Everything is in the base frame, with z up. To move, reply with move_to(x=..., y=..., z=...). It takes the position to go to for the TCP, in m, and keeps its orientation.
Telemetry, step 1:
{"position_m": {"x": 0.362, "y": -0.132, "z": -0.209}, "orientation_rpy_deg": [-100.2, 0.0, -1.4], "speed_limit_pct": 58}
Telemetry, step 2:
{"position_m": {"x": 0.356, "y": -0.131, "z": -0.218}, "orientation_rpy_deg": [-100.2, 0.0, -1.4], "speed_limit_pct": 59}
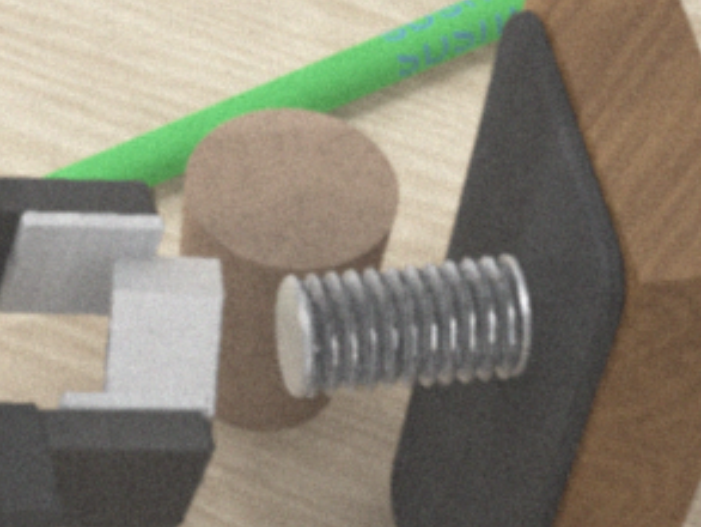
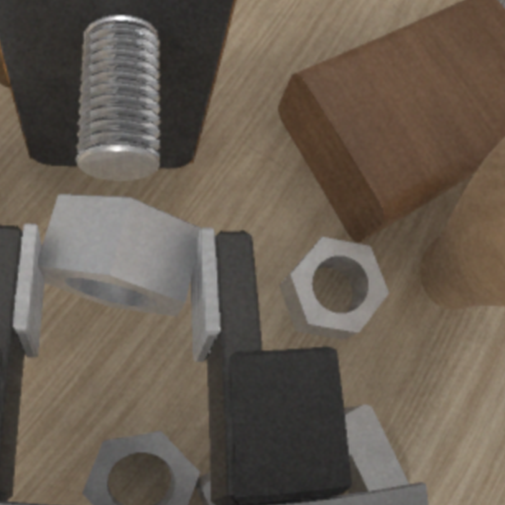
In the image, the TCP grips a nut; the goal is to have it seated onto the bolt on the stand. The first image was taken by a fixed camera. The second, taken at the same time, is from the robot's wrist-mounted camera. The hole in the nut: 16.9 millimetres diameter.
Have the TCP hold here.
move_to(x=0.356, y=-0.131, z=-0.218)
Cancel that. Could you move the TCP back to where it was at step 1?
move_to(x=0.362, y=-0.132, z=-0.209)
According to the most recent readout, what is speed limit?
59%
